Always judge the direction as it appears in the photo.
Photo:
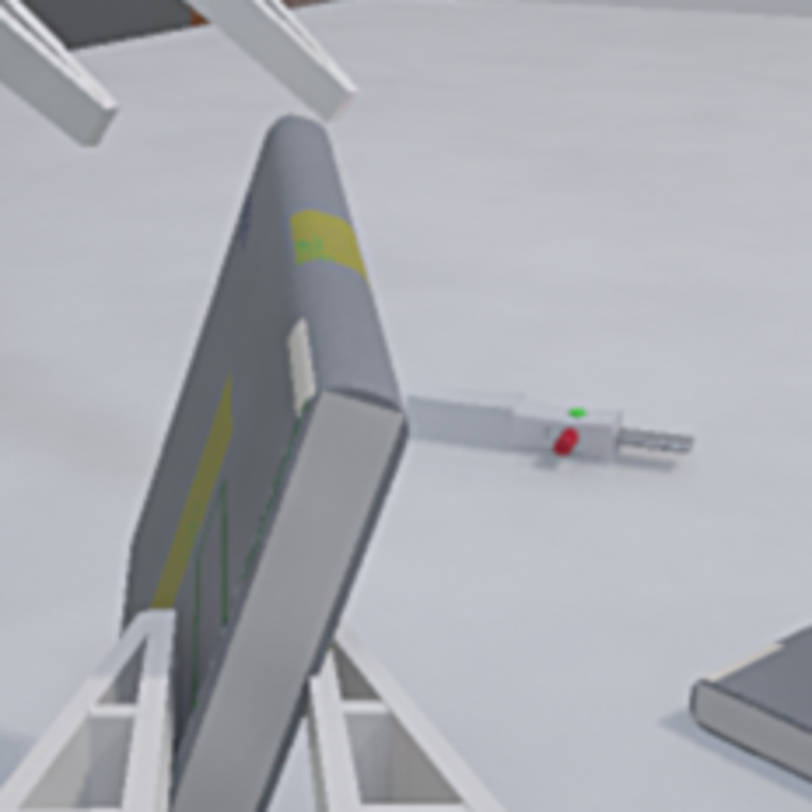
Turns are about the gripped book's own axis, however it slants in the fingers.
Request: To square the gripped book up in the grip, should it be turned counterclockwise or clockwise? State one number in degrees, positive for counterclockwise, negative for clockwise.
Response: 19

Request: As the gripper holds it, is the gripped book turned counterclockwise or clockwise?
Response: clockwise
